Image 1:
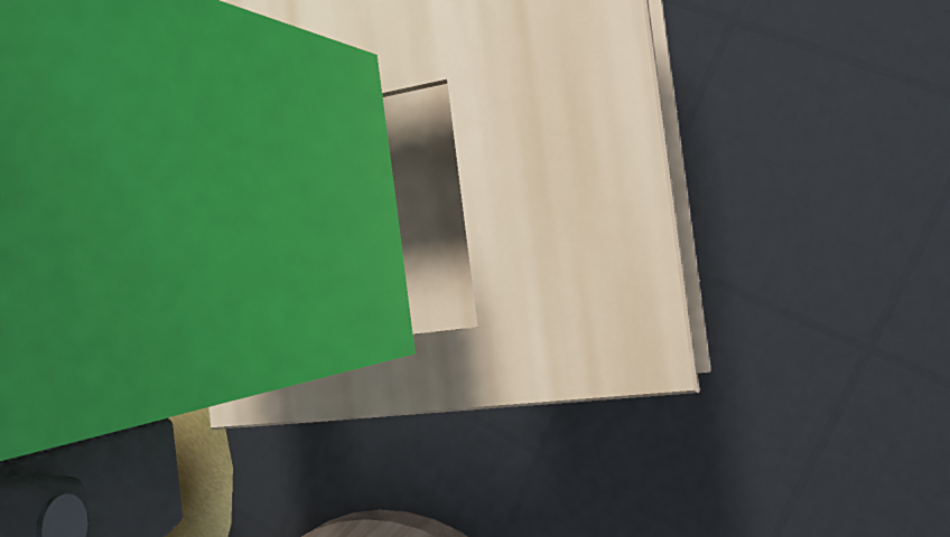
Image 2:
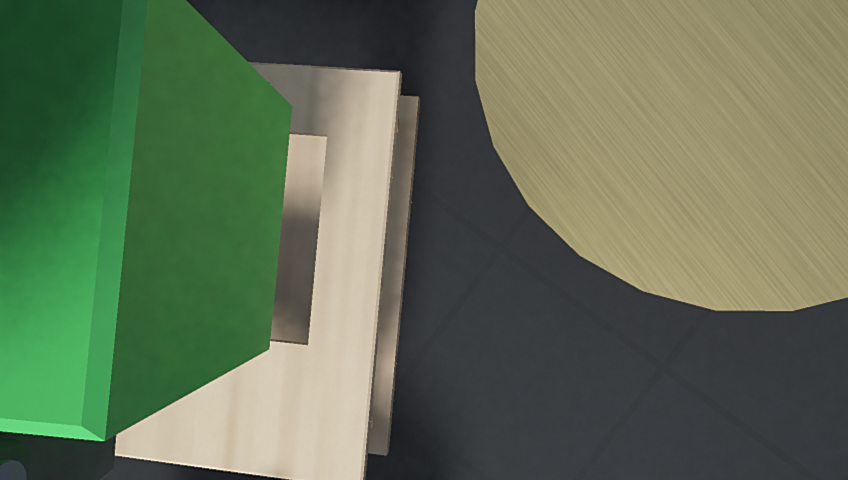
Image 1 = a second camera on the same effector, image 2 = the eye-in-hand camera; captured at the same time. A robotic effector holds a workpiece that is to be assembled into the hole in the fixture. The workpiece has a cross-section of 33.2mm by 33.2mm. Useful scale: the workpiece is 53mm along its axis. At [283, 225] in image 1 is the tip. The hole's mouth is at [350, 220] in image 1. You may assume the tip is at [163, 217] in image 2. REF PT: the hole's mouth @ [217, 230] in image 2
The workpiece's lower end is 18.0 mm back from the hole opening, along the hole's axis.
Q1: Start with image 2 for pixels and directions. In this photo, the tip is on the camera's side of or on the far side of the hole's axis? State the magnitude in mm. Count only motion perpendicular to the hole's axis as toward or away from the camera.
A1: Far side, 0.2 mm

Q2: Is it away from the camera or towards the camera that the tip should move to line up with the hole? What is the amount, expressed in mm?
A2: Towards, 0.2 mm

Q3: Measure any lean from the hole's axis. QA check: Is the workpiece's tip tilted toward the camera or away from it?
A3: The tip is tilted 6.8° away from the camera.

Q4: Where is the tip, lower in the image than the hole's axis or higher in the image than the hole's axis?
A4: Higher

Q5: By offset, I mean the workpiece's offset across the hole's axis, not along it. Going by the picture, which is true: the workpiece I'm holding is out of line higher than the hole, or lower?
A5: higher
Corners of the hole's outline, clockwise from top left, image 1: [235, 124], [447, 78], [477, 327], [262, 351]
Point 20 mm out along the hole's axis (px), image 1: [270, 213]
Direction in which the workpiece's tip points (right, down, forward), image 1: [0.44, -0.04, 0.90]
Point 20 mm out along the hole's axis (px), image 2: [157, 226]
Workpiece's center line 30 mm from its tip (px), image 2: [53, 202]
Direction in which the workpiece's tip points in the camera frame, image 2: [0.02, 0.02, 1.00]
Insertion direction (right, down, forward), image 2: [0.14, 0.02, 0.99]
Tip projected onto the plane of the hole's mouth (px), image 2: [216, 222]
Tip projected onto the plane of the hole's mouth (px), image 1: [353, 230]

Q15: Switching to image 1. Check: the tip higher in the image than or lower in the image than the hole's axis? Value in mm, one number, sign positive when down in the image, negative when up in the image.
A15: 1.3

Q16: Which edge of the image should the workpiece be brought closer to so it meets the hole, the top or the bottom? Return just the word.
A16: top
